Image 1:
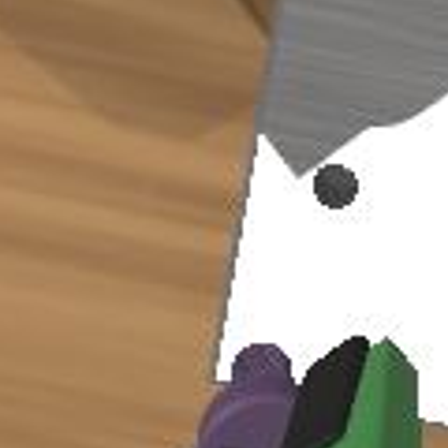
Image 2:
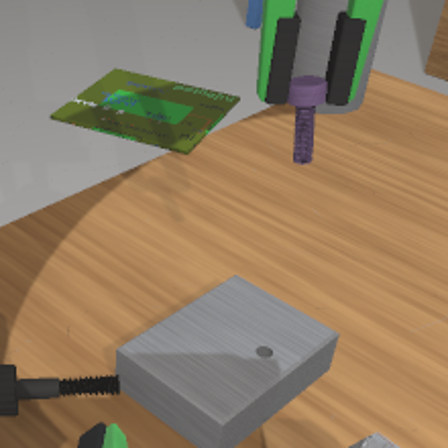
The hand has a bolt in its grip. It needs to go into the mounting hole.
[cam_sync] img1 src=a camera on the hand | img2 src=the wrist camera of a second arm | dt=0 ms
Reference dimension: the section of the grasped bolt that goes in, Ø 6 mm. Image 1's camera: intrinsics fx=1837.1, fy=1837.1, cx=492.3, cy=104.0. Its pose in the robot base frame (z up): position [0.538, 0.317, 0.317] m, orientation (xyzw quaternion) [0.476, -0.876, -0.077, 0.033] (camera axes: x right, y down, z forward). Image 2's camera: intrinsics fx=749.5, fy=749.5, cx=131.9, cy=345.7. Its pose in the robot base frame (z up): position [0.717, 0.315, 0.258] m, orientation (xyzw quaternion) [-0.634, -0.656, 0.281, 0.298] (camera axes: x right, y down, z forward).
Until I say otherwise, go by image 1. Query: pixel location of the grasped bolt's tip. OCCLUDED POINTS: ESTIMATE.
[261, 369]

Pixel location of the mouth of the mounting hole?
[335, 186]

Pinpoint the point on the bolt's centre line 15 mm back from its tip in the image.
[264, 423]

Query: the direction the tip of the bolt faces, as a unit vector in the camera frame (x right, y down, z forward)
[-0.14, -0.18, 0.97]

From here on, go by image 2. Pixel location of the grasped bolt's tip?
[302, 160]

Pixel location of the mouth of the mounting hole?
[264, 352]

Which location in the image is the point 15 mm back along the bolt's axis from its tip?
[305, 112]

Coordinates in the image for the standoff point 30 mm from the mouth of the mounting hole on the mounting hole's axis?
[277, 288]

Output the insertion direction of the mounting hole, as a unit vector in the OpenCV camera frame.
[-0.04, 0.75, 0.67]

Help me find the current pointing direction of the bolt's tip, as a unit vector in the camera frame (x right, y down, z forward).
[0.08, 0.80, 0.59]

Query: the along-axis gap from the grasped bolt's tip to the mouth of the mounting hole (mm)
78.1

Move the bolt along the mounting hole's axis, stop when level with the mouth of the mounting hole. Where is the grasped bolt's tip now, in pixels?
[264, 349]

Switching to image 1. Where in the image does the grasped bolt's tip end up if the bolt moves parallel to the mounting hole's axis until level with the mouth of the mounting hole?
[341, 194]

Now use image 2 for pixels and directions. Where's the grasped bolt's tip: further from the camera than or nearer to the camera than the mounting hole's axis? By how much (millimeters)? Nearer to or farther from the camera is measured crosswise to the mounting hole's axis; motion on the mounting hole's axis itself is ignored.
1.3 mm further

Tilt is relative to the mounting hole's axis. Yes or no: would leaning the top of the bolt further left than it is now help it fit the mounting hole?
no

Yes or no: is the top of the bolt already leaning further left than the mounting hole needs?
yes

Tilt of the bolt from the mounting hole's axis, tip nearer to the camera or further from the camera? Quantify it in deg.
4° nearer

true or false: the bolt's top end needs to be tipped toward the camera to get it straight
true

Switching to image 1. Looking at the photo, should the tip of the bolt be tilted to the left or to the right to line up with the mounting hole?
To the right.

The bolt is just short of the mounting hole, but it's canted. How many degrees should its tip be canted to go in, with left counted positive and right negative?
-9°

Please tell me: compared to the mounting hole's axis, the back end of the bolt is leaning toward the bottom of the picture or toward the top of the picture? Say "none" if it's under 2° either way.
none
